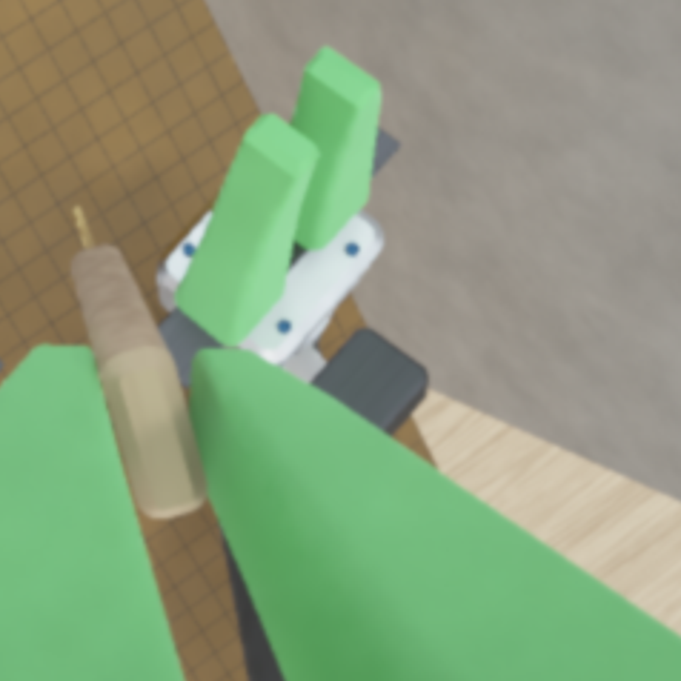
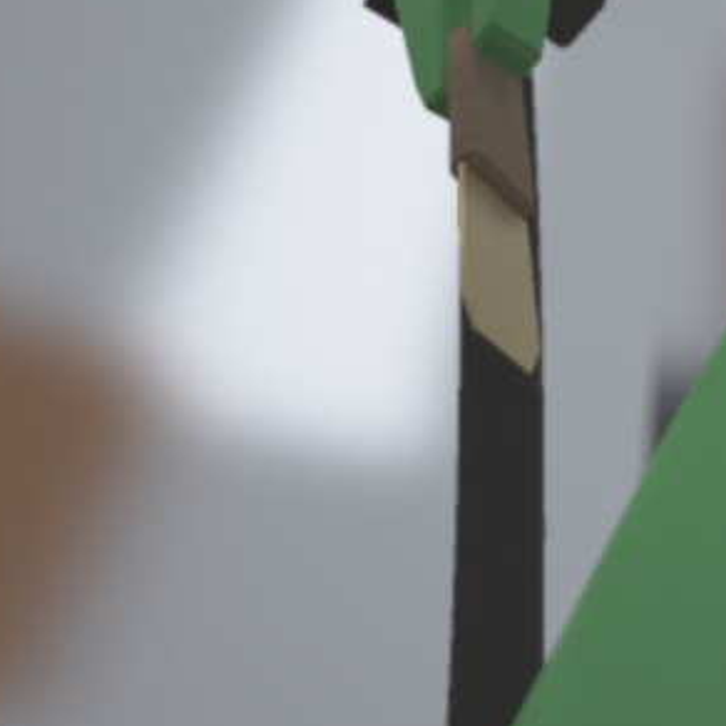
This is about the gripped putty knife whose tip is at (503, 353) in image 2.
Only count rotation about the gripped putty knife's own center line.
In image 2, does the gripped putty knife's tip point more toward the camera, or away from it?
toward
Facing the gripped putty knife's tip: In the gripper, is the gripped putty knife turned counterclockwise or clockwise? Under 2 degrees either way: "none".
clockwise
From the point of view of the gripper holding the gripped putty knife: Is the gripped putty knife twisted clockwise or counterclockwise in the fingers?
counterclockwise
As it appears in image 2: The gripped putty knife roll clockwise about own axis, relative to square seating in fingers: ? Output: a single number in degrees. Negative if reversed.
18
